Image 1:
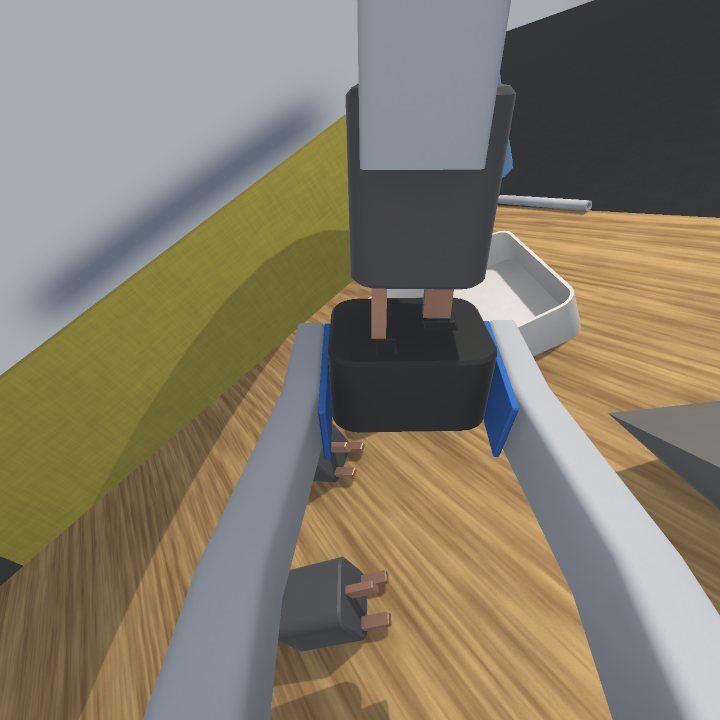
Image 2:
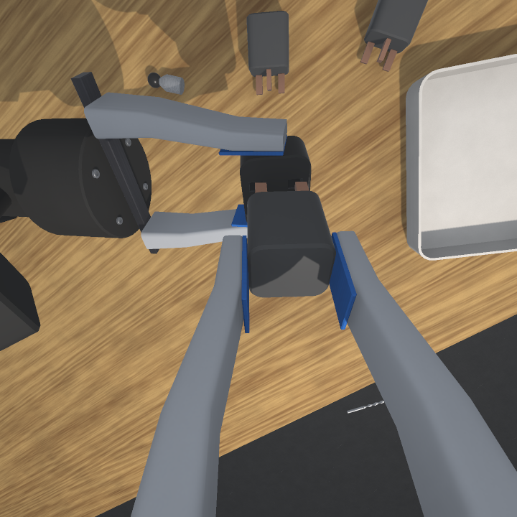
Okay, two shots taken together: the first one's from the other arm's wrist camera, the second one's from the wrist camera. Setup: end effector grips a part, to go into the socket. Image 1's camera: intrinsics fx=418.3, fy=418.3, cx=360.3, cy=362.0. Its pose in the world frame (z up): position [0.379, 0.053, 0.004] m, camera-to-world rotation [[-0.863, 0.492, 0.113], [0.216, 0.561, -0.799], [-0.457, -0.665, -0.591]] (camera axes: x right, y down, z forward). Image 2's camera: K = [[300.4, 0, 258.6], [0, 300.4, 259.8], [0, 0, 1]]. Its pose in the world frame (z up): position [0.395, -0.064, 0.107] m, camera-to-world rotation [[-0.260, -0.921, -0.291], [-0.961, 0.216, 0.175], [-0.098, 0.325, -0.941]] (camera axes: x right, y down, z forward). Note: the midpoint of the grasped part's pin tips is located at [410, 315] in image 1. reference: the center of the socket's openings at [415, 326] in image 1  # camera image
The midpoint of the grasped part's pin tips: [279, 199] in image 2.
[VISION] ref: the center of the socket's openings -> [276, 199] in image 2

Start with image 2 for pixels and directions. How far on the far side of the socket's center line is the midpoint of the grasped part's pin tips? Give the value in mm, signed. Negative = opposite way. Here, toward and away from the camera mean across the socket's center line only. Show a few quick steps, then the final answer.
Image 2: leading end at [279, 199], socket at [276, 199]
Image 1: leading end at [410, 315], socket at [415, 326]
Let g be the gap along the axis, d the offset away from image 2's camera, and s the offset to the right in image 2
s ≈ 2.2 mm
In image 2 it looks 0.4 mm out along the axis: 0.56 g + 0.83 d - 0.01 s = 0.4
In image 1 it looks 3.1 mm out along the axis: 0.87 g + 0.12 d + 0.49 s = 3.1
Solving: g = 2.5 mm, d = -1.2 mm
=> -1.2
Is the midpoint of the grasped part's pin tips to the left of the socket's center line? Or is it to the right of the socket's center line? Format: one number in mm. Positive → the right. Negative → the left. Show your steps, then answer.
Leading end at [279, 199], socket at [276, 199]
Gap along the axis ≈ 2.5 mm
Pushed straight in, it lands at [279, 197]
Its miss has a component of 3.8 px to the right
Scale that way ≈ 1.73 px/mm
Offset = 3.8 / 1.73 = 2.2 mm
=> 2.2
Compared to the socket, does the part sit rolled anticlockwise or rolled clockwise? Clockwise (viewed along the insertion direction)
clockwise
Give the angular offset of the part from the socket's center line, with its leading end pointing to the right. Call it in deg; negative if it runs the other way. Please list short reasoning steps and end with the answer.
Leading end at [279, 199]
50 mm back along its center line: [288, 261]
If it were straight, that would be at [288, 261]
The difference has a component of 0.0 px to the right
At about 2.2 px/mm, that's 0.0 / 2.2 = 0.0 mm
Its back end leans asin(0.0 / 50) = 0° that way
=> 0
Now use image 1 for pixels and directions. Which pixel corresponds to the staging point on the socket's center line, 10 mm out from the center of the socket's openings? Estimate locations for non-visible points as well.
[417, 295]
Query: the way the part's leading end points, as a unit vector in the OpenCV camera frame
[0.01, 0.82, 0.58]
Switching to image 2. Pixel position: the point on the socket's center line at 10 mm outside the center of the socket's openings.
[277, 209]
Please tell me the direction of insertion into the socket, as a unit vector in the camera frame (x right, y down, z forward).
[-0.03, -0.71, 0.70]
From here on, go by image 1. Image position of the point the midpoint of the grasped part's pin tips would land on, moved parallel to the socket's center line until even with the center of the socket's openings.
[410, 322]
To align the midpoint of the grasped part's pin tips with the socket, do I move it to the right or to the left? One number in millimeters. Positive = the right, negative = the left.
1.7
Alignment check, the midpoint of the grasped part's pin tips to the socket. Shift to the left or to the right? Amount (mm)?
1.7 mm right
